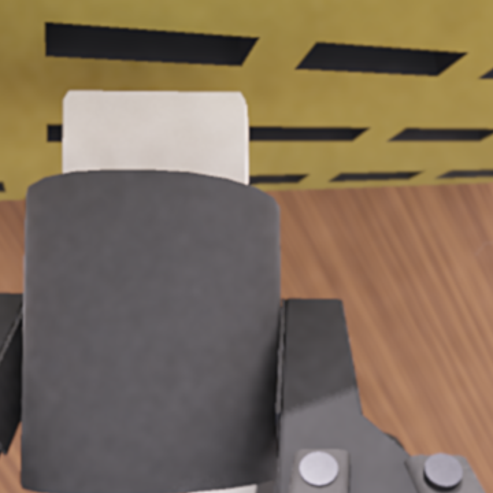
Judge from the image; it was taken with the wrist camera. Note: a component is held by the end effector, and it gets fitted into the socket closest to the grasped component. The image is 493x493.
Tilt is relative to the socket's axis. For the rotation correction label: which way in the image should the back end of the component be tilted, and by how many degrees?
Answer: Right, 8°

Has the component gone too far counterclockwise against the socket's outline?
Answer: Yes

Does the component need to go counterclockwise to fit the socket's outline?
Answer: No

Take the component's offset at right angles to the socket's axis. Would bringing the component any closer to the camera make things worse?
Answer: No

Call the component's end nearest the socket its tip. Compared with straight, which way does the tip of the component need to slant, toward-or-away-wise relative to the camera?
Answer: Toward the camera

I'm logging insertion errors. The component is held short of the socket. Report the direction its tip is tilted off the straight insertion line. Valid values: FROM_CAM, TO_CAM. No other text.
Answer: FROM_CAM

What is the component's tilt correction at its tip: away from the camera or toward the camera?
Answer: The tip needs 4° toward the camera.
